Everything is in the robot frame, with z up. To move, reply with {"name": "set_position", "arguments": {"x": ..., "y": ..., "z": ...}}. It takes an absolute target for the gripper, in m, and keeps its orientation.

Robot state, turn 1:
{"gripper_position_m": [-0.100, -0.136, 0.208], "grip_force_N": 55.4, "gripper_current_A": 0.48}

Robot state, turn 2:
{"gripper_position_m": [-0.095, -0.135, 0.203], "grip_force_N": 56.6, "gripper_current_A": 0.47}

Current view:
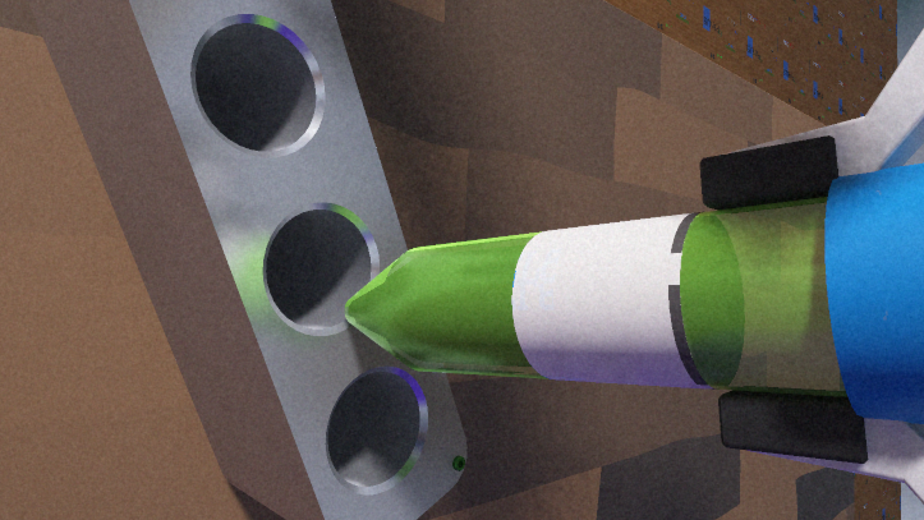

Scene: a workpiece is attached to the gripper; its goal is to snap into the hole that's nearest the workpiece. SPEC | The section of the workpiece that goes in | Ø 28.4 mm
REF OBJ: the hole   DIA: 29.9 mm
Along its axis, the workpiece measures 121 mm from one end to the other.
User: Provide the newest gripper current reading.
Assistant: 0.47 A

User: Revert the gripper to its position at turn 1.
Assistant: {"name": "set_position", "arguments": {"x": -0.100, "y": -0.136, "z": 0.208}}

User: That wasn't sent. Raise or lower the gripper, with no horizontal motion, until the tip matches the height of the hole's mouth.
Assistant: {"name": "set_position", "arguments": {"x": -0.095, "y": -0.135, "z": 0.202}}
